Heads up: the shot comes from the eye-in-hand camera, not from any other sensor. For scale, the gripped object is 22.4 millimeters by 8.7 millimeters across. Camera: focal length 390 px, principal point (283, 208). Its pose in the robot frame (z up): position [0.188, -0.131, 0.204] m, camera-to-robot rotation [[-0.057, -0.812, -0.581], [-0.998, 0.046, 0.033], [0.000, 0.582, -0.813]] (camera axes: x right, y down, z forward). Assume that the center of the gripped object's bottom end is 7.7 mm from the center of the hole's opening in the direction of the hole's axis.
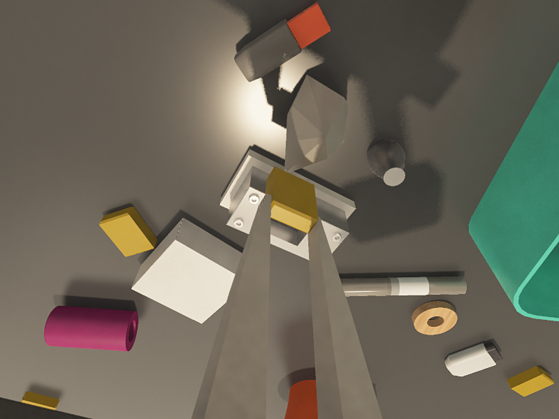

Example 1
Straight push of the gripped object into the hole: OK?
Not yet. Shift the gripped object 4 mm left and 38 mm away from the camera. Then slide it straight in.
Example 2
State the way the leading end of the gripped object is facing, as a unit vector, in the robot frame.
[0.00, 0.00, -1.00]
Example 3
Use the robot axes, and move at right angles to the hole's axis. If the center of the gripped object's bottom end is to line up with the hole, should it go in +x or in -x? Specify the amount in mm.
-x, 38 mm
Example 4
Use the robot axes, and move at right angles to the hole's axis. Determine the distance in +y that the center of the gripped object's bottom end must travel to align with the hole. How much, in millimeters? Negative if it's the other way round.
+6
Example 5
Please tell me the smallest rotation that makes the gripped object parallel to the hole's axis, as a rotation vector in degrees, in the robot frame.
[0, 0, 0]
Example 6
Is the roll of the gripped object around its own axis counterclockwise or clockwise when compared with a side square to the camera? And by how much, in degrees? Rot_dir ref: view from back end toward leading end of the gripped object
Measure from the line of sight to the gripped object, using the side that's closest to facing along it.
Clockwise, 30°
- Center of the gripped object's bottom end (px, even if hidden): (290, 181)
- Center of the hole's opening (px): (283, 231)
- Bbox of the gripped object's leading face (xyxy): [269, 167, 310, 193]
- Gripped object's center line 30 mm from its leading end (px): (291, 216)
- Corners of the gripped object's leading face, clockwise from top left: (275, 167), (310, 184), (304, 193), (269, 177)
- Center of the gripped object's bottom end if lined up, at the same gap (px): (283, 239)
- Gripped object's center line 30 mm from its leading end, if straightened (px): (291, 216)
